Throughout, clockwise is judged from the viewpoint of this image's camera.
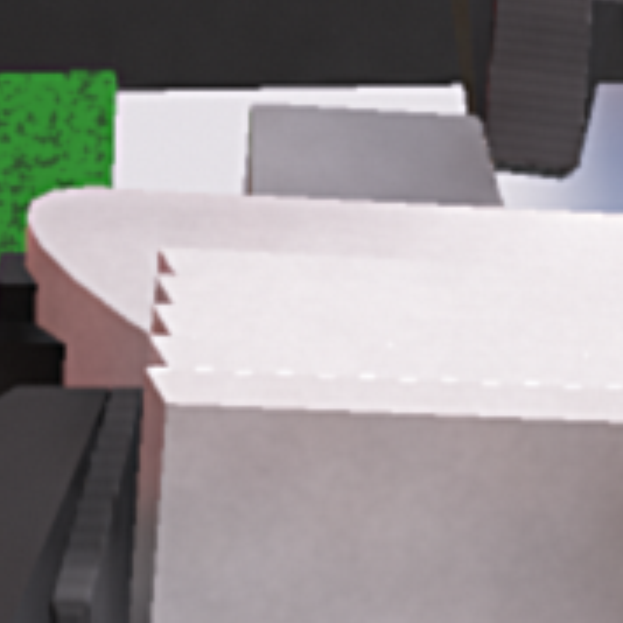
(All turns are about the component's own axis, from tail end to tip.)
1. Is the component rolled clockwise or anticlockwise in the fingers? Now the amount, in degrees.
5° clockwise
